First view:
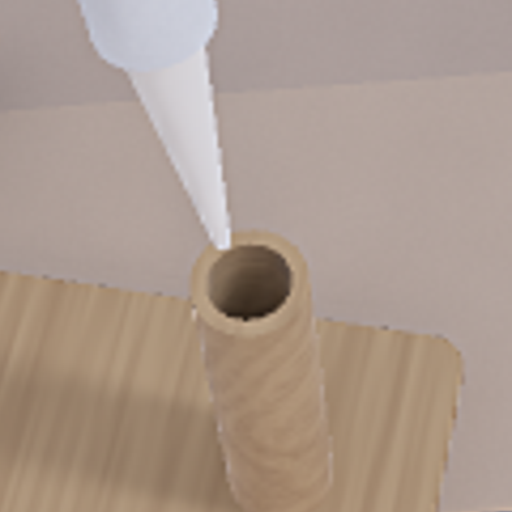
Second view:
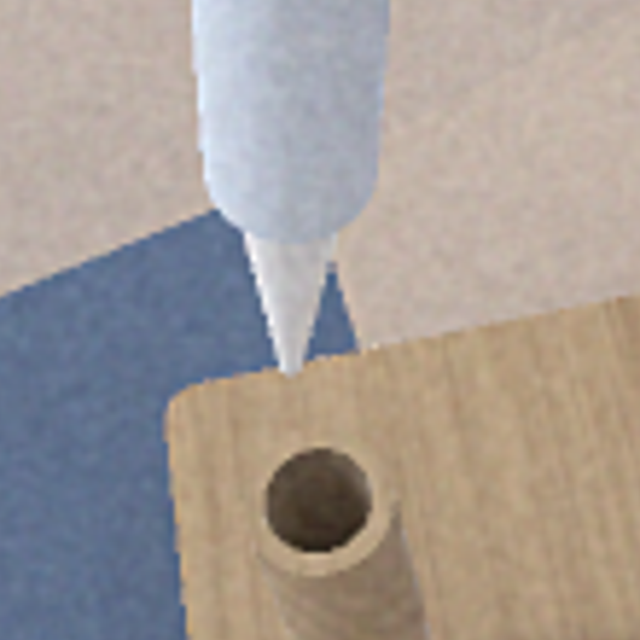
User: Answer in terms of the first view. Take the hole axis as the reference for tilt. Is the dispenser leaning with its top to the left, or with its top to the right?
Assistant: Top to the left
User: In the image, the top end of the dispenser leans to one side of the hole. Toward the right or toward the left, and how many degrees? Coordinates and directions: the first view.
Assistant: Toward the left, 4°
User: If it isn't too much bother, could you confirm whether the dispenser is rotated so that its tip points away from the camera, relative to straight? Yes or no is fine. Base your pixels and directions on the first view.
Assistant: No
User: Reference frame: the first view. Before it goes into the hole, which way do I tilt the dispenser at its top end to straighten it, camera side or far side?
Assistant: Camera side
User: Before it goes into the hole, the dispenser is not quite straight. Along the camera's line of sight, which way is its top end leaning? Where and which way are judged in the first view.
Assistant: Away from the camera
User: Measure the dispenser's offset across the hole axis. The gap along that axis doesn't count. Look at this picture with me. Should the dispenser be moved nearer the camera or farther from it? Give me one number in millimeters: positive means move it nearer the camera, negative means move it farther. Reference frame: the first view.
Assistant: -3.1 mm
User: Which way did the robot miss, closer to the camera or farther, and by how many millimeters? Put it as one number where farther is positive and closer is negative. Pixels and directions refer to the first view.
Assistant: -3.1 mm
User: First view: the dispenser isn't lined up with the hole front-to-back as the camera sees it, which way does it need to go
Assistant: back, away from the camera
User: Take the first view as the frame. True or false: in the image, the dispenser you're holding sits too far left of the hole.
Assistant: True
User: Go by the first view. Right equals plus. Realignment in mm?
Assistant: 1.8 mm
